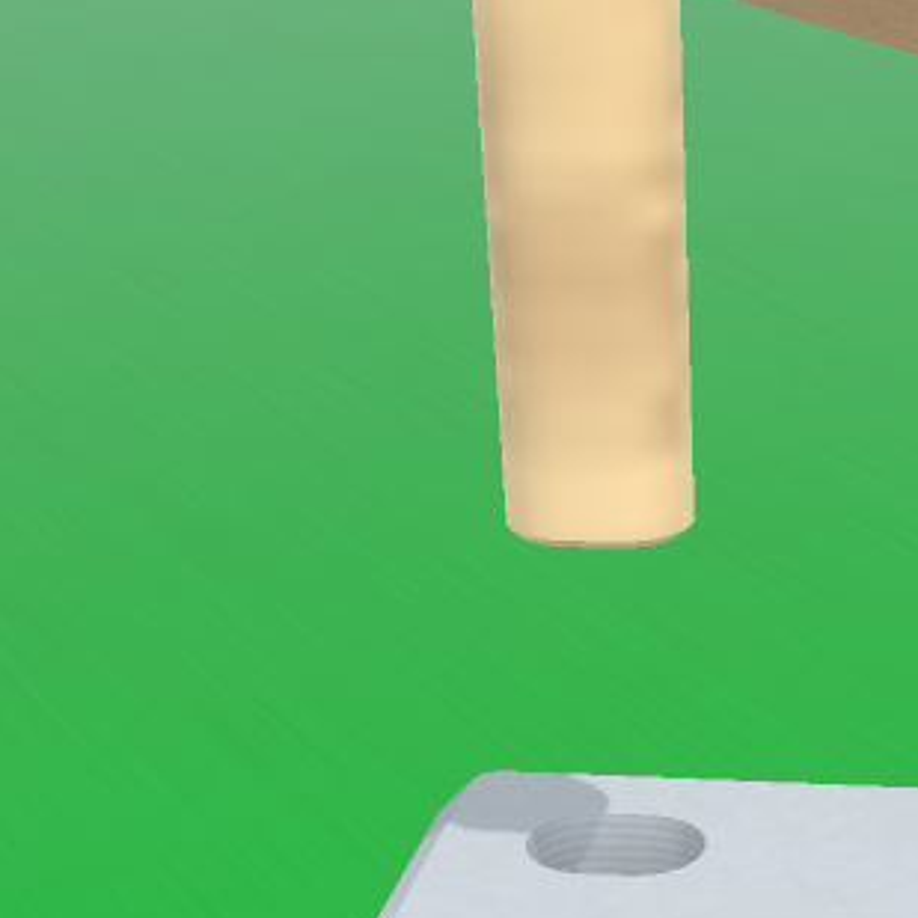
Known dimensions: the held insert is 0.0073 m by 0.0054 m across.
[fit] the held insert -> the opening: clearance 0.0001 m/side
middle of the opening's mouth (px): (615, 843)
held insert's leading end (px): (601, 527)
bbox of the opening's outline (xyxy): [525, 813, 705, 875]
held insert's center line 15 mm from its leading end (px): (582, 125)
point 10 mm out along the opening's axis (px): (605, 616)
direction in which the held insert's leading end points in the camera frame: [0.02, 0.89, 0.45]
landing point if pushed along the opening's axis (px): (615, 843)
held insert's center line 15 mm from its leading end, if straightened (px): (582, 125)
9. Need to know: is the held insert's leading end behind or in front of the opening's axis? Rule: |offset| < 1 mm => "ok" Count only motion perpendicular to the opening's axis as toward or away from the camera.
ok
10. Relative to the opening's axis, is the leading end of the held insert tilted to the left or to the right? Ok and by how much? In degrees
0 deg
